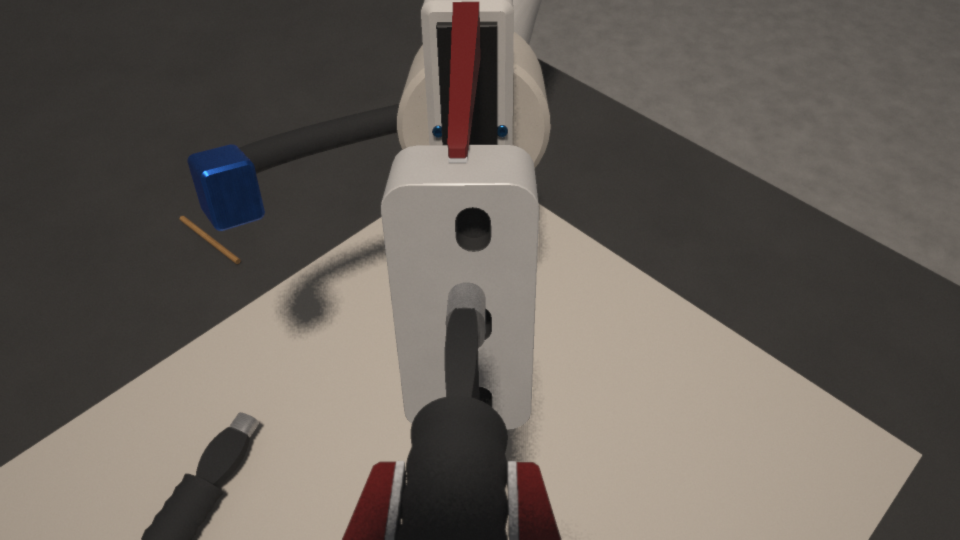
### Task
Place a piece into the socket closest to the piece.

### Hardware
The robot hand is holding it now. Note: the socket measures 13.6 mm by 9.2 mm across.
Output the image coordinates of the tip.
(467, 303)
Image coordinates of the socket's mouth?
(473, 230)
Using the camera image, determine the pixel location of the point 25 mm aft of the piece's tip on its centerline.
(462, 378)
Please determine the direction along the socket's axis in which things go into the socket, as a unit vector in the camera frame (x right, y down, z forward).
[0.02, -0.58, 0.82]
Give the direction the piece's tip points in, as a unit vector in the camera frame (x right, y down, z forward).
[0.02, -0.60, 0.80]
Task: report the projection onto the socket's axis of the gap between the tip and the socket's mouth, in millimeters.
29
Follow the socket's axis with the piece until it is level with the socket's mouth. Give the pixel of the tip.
(470, 238)
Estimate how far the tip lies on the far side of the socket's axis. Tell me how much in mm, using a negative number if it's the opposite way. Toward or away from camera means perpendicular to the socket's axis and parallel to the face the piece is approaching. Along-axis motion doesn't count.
3
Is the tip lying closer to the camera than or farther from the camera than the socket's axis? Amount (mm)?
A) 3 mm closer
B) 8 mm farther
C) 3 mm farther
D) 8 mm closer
C
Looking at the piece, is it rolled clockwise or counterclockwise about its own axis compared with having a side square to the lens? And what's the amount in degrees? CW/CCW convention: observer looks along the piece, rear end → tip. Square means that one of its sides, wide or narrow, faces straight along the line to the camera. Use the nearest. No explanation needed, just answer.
4° counterclockwise
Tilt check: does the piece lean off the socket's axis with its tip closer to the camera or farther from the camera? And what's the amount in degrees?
1° closer
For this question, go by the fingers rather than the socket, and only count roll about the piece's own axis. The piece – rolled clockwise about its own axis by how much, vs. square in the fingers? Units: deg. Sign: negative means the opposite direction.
0
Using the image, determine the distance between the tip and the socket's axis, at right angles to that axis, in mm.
3
